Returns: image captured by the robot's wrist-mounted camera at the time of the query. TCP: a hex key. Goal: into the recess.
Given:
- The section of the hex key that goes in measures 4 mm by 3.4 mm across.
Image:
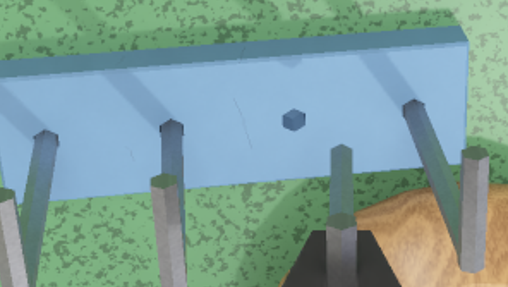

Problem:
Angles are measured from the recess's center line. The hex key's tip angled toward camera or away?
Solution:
away
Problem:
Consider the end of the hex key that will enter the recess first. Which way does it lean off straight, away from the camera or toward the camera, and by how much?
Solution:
Away from the camera, 4.2°
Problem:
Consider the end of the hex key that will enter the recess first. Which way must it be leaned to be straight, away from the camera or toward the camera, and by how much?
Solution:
Toward the camera, 4.2°
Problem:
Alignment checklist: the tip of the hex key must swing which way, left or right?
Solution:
left
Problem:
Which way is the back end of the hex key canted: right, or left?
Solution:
It's canted left.
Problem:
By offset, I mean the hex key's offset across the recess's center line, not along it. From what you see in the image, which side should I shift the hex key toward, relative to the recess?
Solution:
The left
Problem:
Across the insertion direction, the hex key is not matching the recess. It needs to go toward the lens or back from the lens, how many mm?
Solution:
Back from the lens, 1.9 mm.
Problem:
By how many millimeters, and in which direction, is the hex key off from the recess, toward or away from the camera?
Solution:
1.9 mm toward the camera
